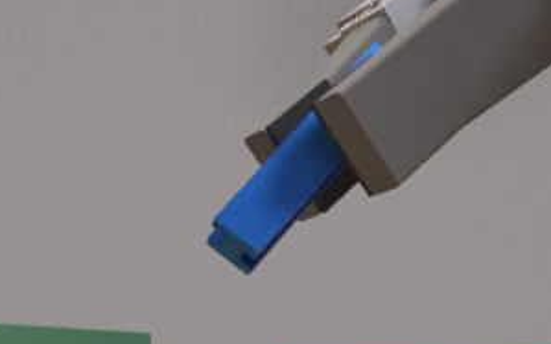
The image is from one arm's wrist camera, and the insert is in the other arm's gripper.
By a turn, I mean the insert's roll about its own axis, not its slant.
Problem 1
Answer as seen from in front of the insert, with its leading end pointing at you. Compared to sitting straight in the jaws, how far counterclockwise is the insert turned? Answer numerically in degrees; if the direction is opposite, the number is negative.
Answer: 26
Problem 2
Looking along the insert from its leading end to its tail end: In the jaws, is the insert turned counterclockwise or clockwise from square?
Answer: counterclockwise
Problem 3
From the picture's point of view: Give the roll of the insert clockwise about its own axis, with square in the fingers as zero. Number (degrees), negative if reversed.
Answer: -26
